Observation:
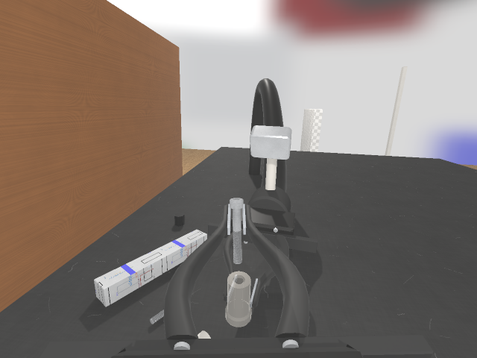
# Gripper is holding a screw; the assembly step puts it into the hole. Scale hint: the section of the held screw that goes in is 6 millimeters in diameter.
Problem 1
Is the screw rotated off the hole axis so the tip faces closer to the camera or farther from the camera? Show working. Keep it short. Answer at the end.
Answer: Tip at (237, 262)
30 mm back along its center line: (236, 219)
If it were straight, that would be at (238, 224)
The difference has a component of 5.2 px farther from the camera
At about 0.77 px/mm, that's 5.2 / 0.77 = 6.8 mm
Its back end leans asin(6.8 / 30) = 13° that way, so its tip points closer to the camera
Answer: Closer

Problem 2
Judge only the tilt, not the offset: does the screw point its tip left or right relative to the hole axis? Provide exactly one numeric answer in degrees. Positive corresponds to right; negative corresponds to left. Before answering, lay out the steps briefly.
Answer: Tip at (237, 262)
30 mm back along its center line: (236, 219)
If it were straight, that would be at (238, 224)
The difference has a component of 1.7 px left
At about 1.5 px/mm, that's 1.7 / 1.5 = 1.1 mm
Its back end leans asin(1.1 / 30) = 2° that way, so its tip points right
Answer: 2

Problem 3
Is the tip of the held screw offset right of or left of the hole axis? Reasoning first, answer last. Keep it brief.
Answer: Tip at (237, 262), hole at (239, 279)
Gap along the axis ≈ 21.9 mm
Pushed straight in, it lands at (237, 287)
Its miss has a component of 1.7 px left
Scale that way ≈ 1.36 px/mm
Offset = 1.7 / 1.36 = 1.2 mm
Answer: Left

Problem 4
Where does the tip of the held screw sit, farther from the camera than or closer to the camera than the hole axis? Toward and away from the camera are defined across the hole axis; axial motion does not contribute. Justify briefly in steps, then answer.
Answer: Tip at (237, 262), hole at (239, 279)
Gap along the axis ≈ 21.9 mm
Pushed straight in, it lands at (237, 287)
Its miss has a component of 7.9 px closer to the camera
Scale that way ≈ 1.02 px/mm
Offset = 7.9 / 1.02 = 7.7 mm
Answer: Closer
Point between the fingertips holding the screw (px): (236, 207)
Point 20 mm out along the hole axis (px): (239, 257)
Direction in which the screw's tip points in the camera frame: [0.02, 0.99, 0.10]
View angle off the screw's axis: 64 deg
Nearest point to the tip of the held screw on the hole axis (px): (239, 255)
